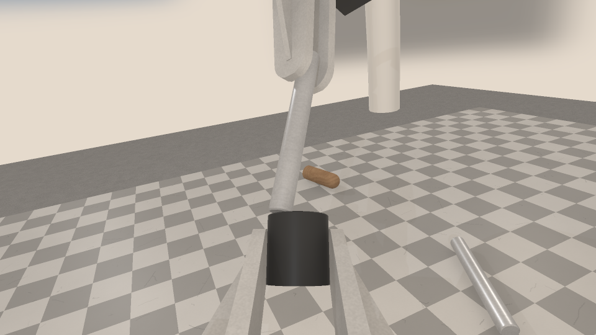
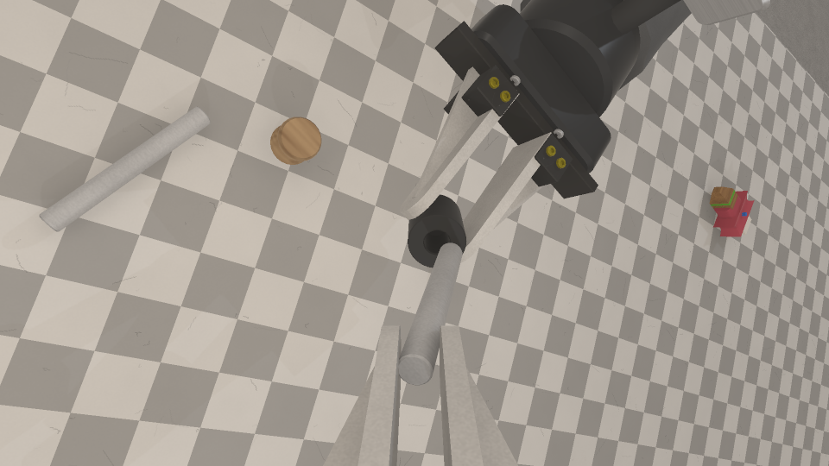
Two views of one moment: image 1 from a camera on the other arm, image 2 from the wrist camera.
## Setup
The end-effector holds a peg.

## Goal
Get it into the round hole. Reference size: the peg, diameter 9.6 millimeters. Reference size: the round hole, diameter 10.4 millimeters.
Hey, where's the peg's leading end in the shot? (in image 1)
(280, 212)
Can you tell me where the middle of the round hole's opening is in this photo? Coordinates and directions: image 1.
(298, 215)
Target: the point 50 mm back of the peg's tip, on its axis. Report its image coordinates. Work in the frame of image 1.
(300, 106)
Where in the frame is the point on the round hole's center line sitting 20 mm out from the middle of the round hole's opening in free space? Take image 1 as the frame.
(298, 167)
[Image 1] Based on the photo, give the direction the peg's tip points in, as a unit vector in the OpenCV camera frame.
[-0.16, 0.91, -0.37]
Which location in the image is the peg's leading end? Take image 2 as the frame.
(450, 253)
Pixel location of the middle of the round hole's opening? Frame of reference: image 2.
(437, 242)
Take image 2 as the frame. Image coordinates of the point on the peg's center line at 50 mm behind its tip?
(431, 314)
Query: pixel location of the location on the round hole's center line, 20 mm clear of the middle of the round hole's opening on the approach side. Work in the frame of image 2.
(438, 264)
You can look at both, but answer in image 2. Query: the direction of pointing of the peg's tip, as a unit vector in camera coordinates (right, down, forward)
[0.19, -0.34, 0.92]
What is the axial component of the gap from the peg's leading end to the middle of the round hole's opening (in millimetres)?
0.9 mm
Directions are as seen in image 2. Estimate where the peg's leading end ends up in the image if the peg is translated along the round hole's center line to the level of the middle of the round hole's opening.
(450, 252)
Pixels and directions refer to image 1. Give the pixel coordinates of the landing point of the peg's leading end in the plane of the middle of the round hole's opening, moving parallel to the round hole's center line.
(280, 215)
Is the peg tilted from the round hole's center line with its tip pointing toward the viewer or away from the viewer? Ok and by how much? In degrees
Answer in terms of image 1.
Toward, 5 degrees
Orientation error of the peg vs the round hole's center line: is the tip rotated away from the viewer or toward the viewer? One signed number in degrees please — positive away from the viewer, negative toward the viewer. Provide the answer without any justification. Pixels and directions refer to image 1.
-5
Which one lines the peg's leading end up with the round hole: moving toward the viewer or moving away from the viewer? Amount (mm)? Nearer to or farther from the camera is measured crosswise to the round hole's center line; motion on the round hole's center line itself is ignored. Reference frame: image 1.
Away, 1.0 mm
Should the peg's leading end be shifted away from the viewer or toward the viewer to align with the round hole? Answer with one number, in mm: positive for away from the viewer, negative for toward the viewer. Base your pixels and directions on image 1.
1.0
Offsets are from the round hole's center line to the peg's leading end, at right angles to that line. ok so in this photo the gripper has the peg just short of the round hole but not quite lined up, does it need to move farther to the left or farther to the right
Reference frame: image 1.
farther to the right
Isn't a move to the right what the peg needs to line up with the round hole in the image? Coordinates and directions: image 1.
Yes
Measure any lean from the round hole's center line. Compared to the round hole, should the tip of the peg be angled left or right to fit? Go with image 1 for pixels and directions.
Right.
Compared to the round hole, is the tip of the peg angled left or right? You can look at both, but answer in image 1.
Left.
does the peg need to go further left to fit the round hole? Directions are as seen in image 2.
yes
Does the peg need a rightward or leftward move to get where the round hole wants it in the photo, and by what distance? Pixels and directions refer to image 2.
Leftward, 5.2 mm
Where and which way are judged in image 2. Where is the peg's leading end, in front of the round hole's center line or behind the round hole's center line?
Behind
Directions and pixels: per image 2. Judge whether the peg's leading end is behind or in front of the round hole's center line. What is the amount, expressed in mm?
Behind, 5.1 mm
